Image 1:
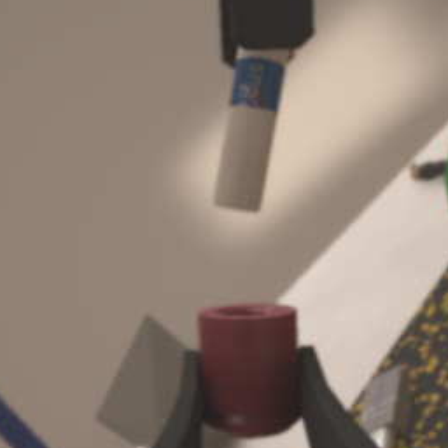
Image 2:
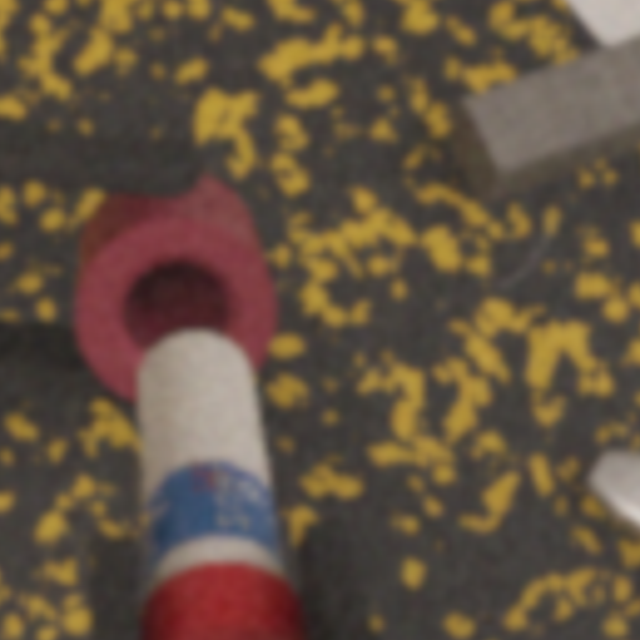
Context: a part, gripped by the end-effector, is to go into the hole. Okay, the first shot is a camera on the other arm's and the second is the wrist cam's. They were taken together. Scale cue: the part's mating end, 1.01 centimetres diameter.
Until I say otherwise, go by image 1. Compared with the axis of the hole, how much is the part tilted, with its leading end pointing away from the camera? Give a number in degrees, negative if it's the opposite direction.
-2.1
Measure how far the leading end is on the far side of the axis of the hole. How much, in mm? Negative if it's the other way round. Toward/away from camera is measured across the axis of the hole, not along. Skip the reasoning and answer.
1
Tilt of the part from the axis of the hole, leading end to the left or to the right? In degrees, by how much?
Left, 12.5 deg
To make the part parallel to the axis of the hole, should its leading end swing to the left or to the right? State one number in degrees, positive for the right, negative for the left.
12.5
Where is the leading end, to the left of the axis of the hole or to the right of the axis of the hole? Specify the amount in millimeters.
Left, 1 mm
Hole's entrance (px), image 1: [246, 310]
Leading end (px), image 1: [235, 209]
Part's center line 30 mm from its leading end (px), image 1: [261, 63]
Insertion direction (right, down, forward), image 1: [0.05, 1.00, 0.07]
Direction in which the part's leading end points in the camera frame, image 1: [-0.17, 0.98, 0.04]
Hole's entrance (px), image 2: [176, 315]
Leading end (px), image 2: [193, 375]
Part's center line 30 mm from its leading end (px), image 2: [218, 594]
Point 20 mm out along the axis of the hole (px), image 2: [184, 385]
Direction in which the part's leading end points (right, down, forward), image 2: [0.00, -0.52, 0.86]
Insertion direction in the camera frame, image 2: [0.01, -0.32, 0.95]
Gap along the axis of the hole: 21 mm
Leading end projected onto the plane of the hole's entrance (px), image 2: [183, 303]
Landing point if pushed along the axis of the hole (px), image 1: [240, 310]
